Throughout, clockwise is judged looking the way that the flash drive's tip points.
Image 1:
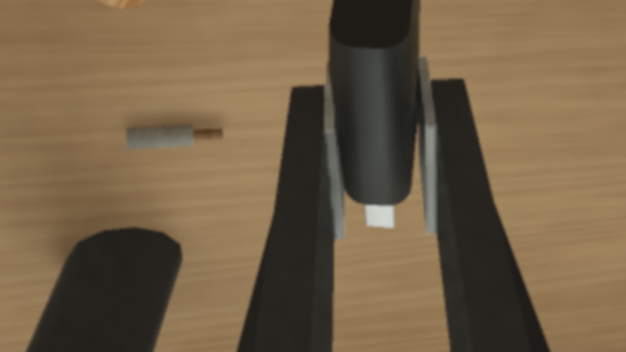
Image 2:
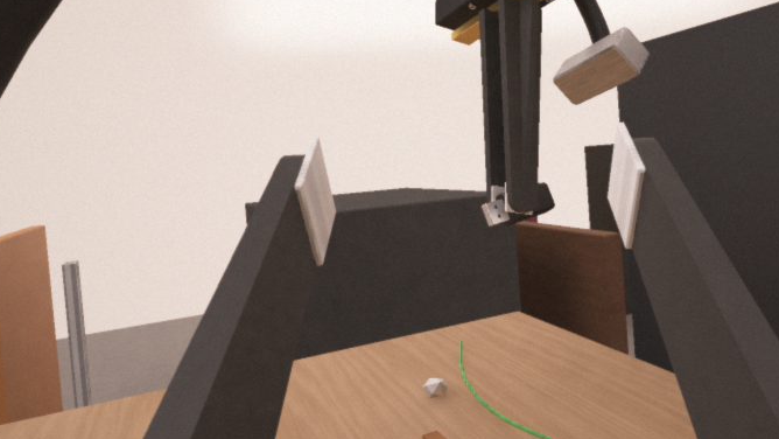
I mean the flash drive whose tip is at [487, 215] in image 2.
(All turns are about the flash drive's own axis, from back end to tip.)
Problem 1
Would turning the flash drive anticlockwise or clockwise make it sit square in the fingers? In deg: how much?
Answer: 8.1 deg anticlockwise
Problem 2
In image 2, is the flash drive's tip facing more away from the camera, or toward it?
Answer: Toward
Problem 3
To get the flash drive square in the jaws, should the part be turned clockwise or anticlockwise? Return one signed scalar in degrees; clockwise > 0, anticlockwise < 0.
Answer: -8.1
